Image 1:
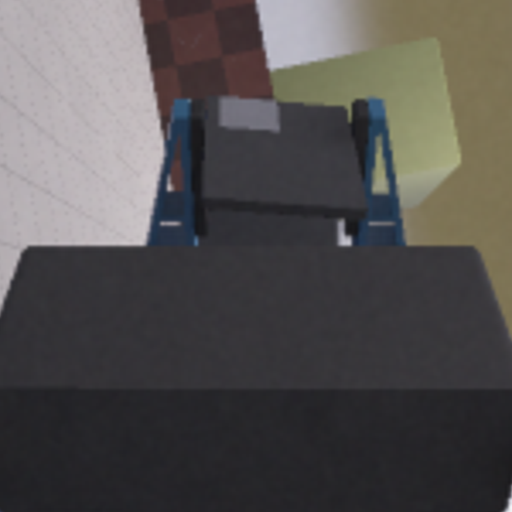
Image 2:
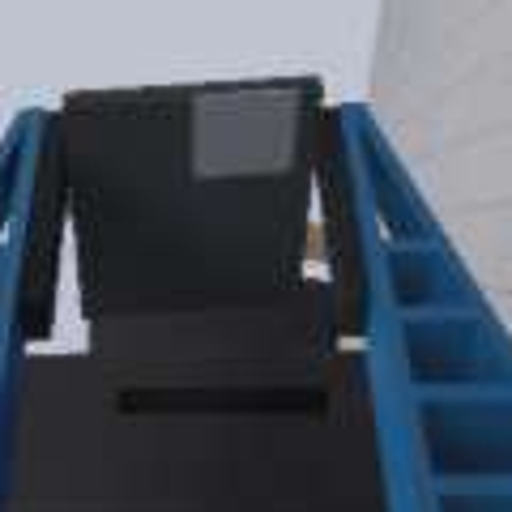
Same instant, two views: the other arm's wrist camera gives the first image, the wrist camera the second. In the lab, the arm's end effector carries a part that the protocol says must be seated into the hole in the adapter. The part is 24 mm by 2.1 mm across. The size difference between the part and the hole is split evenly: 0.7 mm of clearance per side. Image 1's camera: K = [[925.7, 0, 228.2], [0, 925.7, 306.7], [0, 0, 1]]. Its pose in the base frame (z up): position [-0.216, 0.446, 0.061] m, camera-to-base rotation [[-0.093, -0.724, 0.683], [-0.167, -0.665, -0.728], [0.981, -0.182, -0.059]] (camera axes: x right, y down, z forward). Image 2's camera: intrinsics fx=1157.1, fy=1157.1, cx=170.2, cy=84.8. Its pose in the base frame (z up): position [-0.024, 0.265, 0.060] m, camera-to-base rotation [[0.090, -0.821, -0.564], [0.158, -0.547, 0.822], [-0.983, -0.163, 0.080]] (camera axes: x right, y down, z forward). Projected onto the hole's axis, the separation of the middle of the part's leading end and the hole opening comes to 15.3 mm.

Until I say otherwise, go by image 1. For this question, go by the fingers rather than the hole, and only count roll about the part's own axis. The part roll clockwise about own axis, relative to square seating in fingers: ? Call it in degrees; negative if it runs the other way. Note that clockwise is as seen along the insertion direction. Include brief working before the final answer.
Across its leading end, its midline runs from [201, 203] to [367, 215]
Square in the fingers, that would run from [201, 210] to [368, 208]
So it's rolled about 6° counterclockwise
=> -6
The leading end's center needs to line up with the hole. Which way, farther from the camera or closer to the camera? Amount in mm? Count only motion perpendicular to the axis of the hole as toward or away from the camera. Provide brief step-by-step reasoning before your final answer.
Leading end at [284, 209], hole at [257, 287]
Gap along the axis ≈ 15.3 mm
Pushed straight in, it lands at [288, 268]
Its miss has a component of 17.1 px closer to the camera
Scale that way ≈ 6.22 px/mm
Offset = 17.1 / 6.22 = 2.7 mm
=> 2.7 mm farther
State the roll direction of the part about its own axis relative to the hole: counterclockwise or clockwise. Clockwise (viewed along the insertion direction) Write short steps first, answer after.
Across its leading end, its midline runs from [201, 203] to [367, 215]
Matched to the hole, that would run from [201, 210] to [368, 208]
So it's rolled about 6° counterclockwise
=> counterclockwise
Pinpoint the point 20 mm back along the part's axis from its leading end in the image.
[279, 140]
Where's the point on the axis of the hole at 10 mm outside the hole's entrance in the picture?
[257, 246]
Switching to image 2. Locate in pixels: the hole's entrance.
[225, 400]
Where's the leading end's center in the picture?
[189, 304]
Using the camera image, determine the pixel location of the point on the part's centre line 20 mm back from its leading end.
[191, 179]
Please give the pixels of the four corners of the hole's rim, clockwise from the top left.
[117, 388], [331, 386], [334, 412], [116, 414]
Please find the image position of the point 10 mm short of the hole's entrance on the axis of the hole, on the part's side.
[226, 353]
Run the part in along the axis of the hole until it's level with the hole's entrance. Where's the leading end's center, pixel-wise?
[190, 378]
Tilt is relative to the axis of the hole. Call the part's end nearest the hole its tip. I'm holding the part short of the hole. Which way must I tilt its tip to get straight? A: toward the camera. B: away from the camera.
B
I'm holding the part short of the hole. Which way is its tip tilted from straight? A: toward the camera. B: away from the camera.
A
